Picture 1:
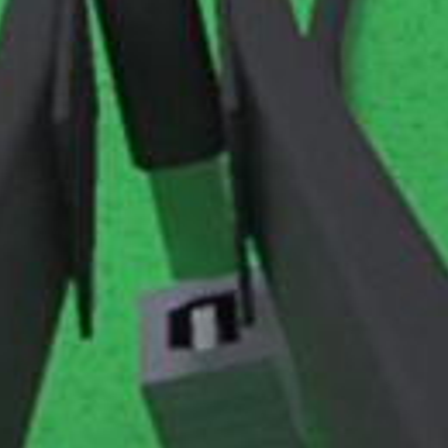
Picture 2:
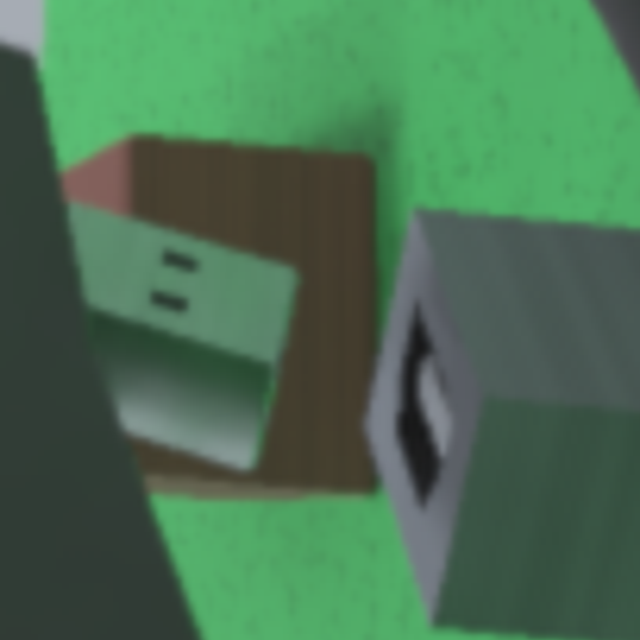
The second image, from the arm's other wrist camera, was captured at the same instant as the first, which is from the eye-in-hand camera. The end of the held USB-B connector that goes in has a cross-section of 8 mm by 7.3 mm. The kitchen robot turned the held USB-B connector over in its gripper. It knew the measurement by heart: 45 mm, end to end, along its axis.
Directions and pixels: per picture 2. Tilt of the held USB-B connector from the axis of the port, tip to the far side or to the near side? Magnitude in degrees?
near side, 12.9°
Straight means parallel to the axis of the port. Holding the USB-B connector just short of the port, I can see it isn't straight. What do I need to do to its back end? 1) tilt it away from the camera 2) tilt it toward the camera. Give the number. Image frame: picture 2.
2
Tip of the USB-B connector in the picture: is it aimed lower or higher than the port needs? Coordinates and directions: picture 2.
lower
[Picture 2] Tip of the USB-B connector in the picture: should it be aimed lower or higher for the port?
higher
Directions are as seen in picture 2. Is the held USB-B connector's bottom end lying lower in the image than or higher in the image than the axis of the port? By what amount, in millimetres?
higher, 1 mm
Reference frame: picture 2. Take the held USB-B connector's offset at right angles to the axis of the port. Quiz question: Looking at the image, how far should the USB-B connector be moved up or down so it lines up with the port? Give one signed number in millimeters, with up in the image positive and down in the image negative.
-1 mm
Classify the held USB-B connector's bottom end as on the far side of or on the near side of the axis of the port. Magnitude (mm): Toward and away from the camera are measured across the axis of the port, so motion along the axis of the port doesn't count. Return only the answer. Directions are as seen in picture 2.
near side, 3 mm
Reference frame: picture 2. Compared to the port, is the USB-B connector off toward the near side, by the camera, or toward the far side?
Toward the near side, 3 mm.
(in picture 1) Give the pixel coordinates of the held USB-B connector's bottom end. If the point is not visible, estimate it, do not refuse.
(209, 266)
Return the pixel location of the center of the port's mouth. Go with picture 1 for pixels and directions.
(202, 322)
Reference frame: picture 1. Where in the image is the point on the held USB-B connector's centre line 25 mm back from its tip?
(153, 28)
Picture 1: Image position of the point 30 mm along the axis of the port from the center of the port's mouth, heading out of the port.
(123, 83)
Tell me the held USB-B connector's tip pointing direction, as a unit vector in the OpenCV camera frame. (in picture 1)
[0.23, 0.97, 0.08]
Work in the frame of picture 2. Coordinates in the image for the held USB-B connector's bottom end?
(275, 377)
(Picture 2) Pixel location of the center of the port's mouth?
(421, 412)
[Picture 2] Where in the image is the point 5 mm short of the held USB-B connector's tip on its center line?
(174, 345)
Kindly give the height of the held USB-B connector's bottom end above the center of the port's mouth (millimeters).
8 mm
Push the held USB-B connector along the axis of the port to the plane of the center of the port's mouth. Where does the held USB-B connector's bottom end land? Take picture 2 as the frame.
(440, 393)
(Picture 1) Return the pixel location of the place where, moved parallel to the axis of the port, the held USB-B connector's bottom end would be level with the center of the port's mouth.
(229, 329)
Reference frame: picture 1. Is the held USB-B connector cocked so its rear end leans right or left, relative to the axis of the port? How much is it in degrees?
right, 4.7°
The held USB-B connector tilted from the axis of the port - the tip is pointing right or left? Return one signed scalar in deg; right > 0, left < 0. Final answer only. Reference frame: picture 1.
-4.7
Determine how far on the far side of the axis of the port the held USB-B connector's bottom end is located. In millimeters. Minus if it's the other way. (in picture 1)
-2
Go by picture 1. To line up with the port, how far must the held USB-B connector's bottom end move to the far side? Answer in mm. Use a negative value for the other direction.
2
